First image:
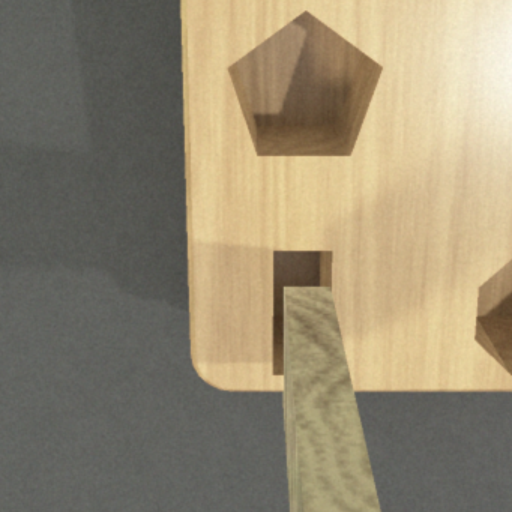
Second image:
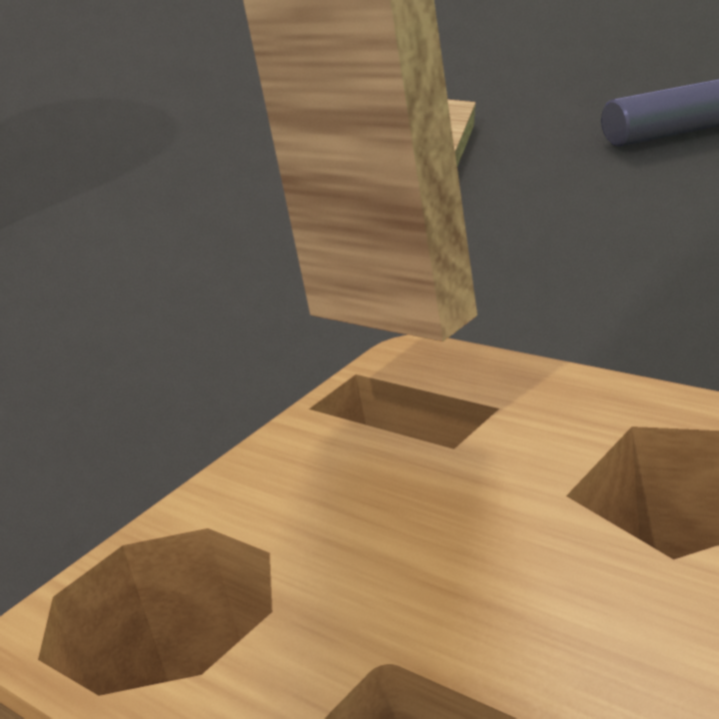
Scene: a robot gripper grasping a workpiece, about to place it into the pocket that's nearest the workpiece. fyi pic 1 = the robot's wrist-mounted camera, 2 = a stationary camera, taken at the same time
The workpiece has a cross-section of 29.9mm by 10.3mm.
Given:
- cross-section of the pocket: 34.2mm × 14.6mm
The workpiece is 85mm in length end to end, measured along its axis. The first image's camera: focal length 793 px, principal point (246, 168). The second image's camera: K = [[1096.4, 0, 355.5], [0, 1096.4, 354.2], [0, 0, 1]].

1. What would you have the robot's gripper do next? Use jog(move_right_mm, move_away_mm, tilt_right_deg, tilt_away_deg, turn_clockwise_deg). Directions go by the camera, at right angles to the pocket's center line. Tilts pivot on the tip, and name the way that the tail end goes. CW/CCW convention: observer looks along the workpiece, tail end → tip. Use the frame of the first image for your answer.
jog(0.0, 1.5, 0, 0, 0)
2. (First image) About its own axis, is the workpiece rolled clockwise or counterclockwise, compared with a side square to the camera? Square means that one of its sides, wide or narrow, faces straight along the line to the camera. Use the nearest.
clockwise
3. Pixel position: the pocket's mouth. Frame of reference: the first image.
(301, 314)
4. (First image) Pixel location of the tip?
(306, 346)
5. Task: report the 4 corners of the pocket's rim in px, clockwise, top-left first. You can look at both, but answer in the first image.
(273, 250), (332, 250), (329, 375), (272, 375)
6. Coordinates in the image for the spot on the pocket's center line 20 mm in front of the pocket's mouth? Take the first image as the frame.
(307, 353)
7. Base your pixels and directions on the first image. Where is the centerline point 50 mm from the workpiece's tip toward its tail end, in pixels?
(325, 492)
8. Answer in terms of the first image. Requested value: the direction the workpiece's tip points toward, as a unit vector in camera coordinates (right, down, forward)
[0.01, -0.27, 0.96]
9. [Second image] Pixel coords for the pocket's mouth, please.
(401, 408)
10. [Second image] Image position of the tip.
(391, 316)
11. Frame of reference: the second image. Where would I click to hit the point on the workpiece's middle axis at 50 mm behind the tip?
(341, 32)
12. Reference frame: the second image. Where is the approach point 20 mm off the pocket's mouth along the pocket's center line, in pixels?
(383, 312)
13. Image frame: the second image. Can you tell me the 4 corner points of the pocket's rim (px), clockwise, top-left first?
(308, 409), (355, 374), (499, 408), (454, 449)
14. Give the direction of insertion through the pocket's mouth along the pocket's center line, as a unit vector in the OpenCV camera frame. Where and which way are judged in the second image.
[0.17, 0.88, 0.45]
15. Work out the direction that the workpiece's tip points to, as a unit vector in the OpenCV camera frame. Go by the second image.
[0.17, 0.88, 0.45]
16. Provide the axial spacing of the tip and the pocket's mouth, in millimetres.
19.5 mm
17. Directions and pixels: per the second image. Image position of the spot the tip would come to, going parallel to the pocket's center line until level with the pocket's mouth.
(408, 410)
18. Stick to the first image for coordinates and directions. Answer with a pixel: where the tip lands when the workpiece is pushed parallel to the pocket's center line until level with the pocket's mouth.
(301, 309)
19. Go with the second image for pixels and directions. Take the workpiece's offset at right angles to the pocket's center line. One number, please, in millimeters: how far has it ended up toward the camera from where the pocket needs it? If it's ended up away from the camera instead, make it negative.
+0.9 mm
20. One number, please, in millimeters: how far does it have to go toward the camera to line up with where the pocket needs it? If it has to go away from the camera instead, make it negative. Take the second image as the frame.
-0.9 mm
